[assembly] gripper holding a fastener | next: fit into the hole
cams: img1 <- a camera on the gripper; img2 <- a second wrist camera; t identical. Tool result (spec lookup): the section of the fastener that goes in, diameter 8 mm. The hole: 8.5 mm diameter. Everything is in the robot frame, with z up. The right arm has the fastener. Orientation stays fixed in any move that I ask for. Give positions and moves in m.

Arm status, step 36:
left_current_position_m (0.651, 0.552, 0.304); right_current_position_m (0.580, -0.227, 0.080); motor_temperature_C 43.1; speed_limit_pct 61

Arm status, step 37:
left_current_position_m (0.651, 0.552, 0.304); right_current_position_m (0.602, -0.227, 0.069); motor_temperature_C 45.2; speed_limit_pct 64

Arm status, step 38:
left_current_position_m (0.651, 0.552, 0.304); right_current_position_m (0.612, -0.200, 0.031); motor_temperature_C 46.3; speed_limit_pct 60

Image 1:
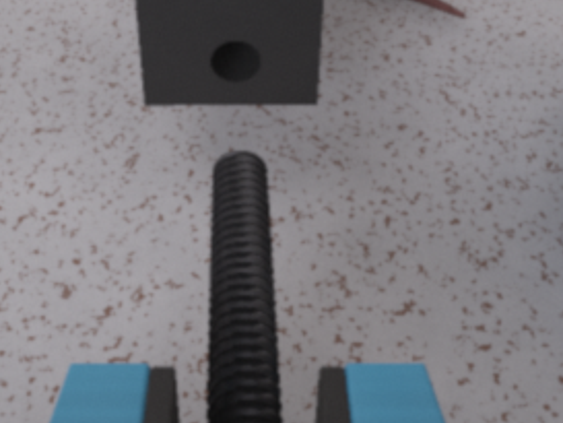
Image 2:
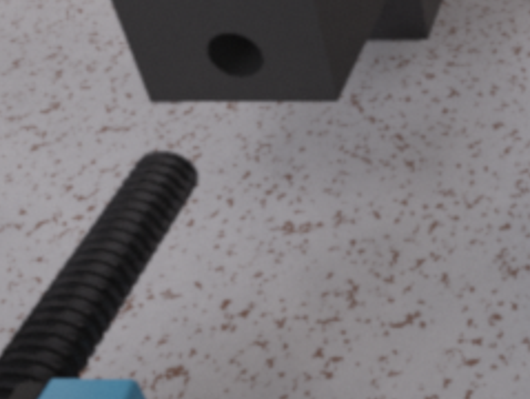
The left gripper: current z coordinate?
0.304
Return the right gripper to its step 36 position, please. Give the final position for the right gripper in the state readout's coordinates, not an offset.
(0.580, -0.227, 0.080)
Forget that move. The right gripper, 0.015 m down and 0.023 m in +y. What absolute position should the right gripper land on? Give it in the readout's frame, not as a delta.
(0.612, -0.177, 0.016)
